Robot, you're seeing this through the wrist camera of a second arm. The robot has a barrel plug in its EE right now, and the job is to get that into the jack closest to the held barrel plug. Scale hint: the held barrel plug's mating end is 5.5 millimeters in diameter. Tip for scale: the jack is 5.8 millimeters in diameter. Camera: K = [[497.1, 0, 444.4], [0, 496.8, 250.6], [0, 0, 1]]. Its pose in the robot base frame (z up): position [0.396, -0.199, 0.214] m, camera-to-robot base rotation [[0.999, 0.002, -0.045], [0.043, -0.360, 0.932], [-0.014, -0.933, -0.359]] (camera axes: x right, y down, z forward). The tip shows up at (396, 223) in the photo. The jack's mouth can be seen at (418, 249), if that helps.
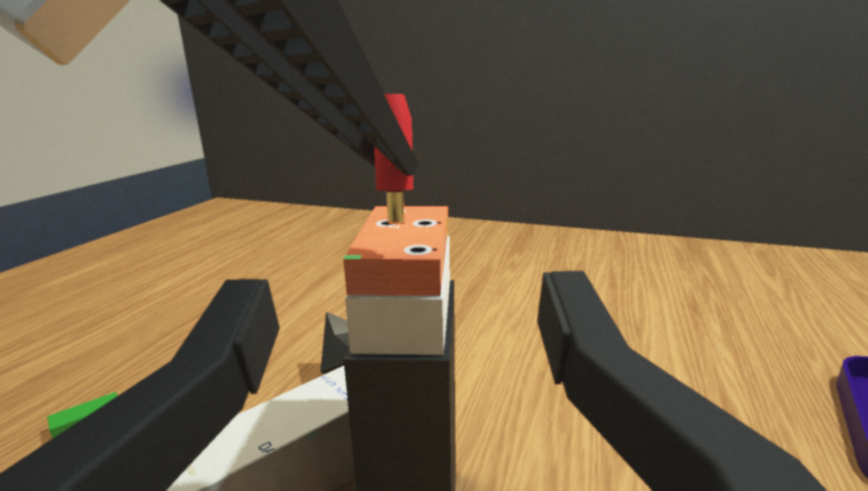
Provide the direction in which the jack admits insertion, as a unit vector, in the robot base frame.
[0.00, 0.00, -1.00]
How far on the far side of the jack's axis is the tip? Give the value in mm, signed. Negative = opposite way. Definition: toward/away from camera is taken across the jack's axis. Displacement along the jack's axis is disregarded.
-5.5
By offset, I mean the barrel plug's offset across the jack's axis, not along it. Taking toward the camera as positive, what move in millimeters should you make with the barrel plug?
-5.5 mm
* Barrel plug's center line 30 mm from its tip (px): (392, 127)
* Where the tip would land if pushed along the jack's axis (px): (397, 256)
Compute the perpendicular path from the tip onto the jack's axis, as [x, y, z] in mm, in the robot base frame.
[6.1, 6.3, 0.0]
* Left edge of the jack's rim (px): (409, 250)
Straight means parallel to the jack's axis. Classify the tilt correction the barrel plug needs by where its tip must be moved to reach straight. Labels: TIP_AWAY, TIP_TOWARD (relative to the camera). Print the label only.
TIP_AWAY
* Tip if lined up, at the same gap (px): (416, 217)
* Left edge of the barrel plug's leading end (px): (390, 223)
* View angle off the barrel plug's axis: 82°
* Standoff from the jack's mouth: 11.4 mm
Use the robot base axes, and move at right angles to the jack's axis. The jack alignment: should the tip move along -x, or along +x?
+x
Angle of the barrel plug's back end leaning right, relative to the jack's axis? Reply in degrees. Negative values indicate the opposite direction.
+1
